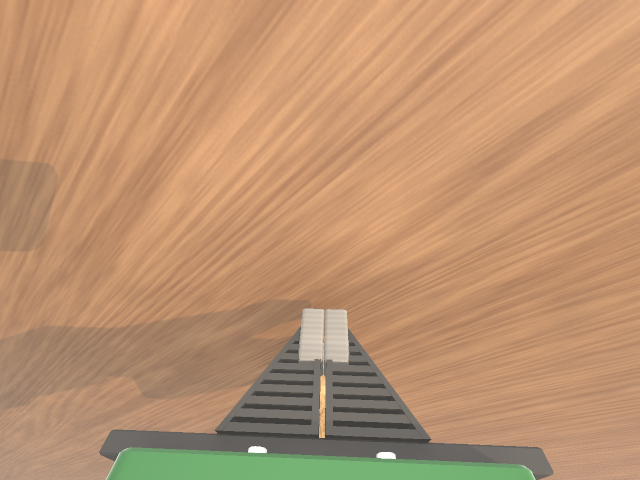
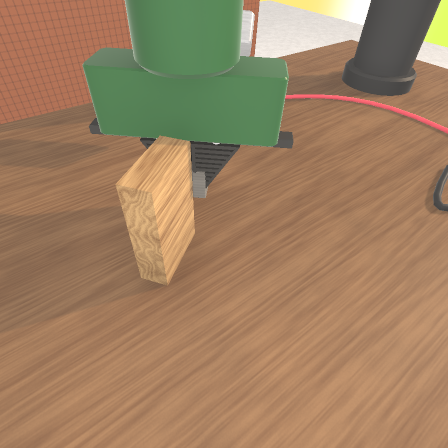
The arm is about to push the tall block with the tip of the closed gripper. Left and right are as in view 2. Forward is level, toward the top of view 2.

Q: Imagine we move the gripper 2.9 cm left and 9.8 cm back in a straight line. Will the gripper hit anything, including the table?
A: Yes.
